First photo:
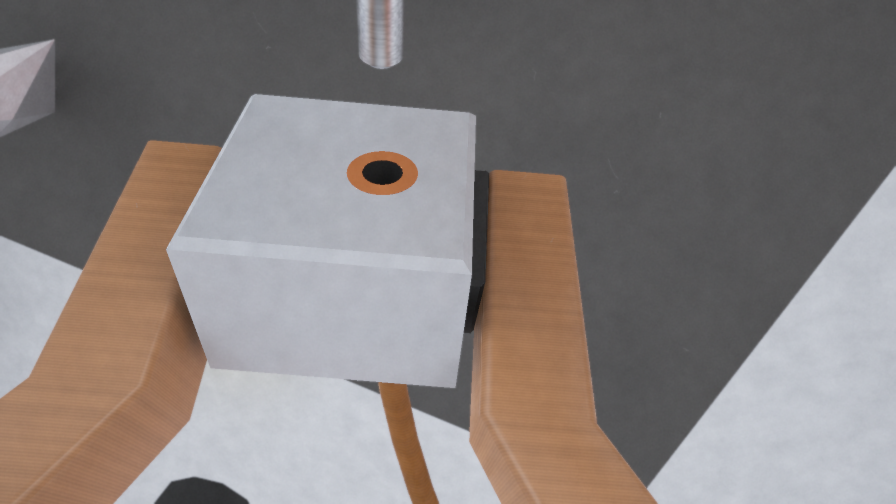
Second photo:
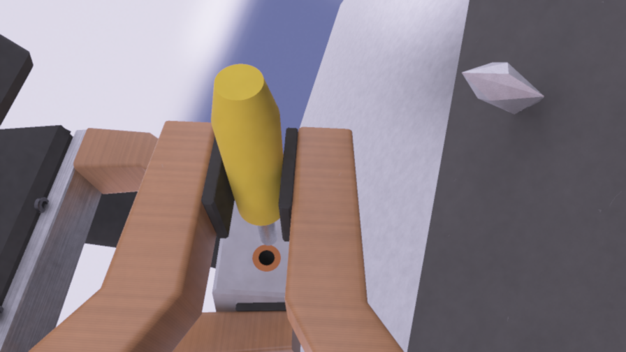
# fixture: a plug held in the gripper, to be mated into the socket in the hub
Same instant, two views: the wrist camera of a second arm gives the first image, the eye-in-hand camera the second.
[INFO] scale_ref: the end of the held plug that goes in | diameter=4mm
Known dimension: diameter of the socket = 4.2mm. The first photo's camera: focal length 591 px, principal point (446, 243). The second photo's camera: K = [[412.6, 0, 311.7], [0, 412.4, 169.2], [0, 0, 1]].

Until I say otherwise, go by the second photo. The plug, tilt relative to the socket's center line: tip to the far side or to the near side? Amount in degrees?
1.3 deg to the far side
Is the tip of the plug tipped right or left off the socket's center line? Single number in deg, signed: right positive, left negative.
7.3
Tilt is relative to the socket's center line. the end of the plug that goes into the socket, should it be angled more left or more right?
left
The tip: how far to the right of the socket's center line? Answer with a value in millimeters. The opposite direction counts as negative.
0.0
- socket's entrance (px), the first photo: (382, 172)
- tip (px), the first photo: (381, 59)
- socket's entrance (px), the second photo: (266, 257)
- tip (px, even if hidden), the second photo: (269, 238)
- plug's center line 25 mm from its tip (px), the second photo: (258, 185)
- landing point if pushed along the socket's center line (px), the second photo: (266, 257)
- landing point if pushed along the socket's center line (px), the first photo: (382, 172)
